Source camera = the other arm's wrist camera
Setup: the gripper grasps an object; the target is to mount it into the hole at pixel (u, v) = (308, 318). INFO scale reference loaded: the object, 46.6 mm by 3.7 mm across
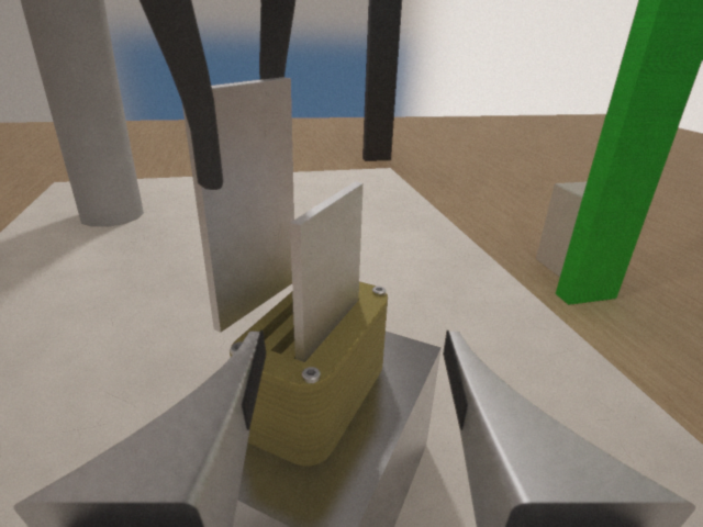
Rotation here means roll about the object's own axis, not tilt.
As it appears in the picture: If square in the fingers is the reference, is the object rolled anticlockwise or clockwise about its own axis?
clockwise

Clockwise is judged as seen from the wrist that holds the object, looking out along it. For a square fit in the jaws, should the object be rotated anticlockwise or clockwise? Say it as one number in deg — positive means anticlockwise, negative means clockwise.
15

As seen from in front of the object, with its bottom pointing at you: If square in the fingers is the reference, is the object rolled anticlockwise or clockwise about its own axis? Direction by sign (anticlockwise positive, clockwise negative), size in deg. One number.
15

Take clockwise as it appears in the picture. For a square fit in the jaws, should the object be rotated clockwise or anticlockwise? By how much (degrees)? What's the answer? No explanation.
anticlockwise, 15°
